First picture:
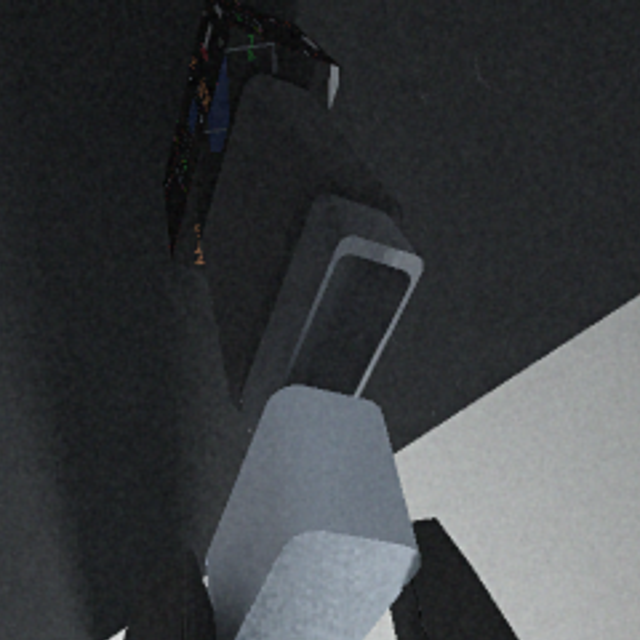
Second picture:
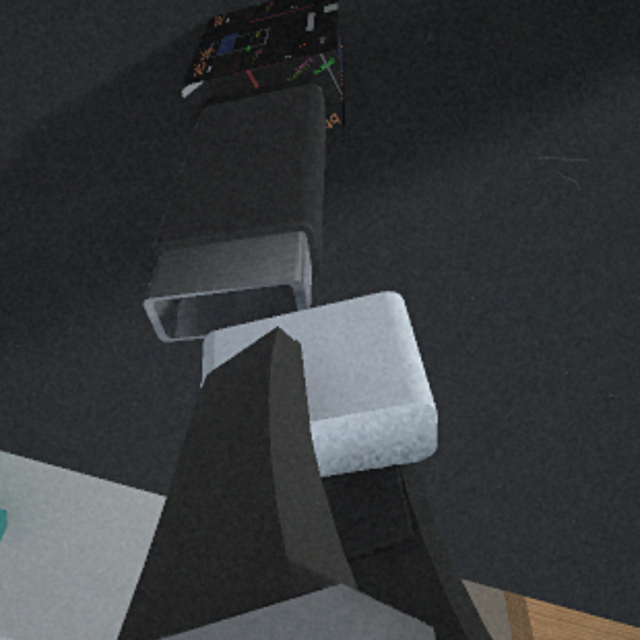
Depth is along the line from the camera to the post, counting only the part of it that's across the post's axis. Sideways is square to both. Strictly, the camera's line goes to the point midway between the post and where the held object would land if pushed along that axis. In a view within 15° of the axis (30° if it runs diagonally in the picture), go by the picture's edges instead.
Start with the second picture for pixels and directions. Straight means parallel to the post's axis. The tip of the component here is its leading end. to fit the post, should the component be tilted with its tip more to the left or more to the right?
right
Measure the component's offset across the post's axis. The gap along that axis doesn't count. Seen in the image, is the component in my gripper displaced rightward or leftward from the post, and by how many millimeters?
Rightward, 19 mm
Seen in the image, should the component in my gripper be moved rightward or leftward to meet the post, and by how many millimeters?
Leftward, 19 mm
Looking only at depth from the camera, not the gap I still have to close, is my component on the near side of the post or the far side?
It's on the near side.
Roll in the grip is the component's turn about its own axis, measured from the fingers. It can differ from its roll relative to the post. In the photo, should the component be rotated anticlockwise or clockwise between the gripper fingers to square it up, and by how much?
It should be rotated 27° anticlockwise between the fingers.
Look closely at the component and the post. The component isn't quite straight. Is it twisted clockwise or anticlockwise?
anticlockwise
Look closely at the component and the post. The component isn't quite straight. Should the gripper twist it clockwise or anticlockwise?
clockwise
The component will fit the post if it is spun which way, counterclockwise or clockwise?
clockwise
